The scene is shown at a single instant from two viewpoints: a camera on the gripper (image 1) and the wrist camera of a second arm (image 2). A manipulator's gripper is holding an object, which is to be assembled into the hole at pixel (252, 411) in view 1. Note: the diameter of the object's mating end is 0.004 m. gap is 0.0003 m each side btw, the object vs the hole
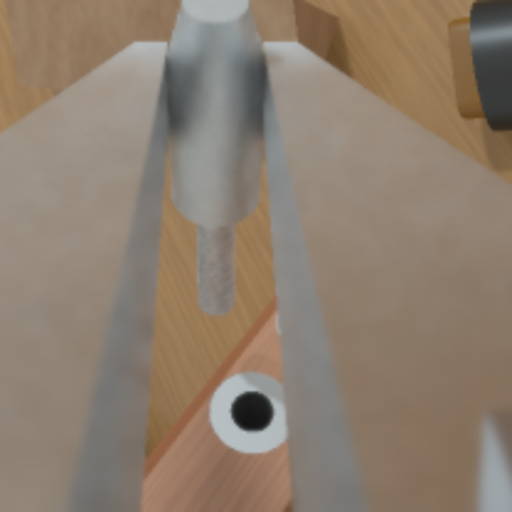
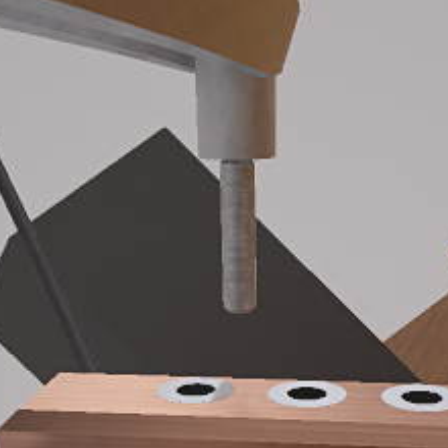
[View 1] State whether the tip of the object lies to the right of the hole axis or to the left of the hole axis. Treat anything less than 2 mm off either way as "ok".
Left
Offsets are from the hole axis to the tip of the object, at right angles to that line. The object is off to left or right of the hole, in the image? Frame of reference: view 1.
Left
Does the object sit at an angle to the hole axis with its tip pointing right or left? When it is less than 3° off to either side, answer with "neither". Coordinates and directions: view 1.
neither
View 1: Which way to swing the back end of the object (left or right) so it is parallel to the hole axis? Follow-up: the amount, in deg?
0°
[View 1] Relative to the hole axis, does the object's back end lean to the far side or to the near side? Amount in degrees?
0°
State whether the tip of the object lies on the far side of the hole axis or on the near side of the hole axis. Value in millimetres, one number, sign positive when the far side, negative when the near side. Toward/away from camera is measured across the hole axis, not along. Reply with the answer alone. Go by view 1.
7.8
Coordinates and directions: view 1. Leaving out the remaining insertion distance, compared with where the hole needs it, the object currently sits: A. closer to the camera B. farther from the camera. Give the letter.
B
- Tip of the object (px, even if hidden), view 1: (216, 302)
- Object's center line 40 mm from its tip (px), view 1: (215, 19)
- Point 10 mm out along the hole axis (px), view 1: (254, 356)
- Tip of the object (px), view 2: (240, 310)
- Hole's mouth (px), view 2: (195, 390)
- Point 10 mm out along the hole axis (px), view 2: (192, 306)
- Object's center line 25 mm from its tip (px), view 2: (235, 92)
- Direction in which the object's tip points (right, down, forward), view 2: [0.01, 0.95, 0.33]
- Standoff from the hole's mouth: 7.7 mm
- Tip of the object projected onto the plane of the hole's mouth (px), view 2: (241, 370)
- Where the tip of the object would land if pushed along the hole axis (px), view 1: (216, 344)
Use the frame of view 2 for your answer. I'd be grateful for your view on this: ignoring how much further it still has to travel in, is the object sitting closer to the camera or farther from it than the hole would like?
farther
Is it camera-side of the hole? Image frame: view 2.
No.
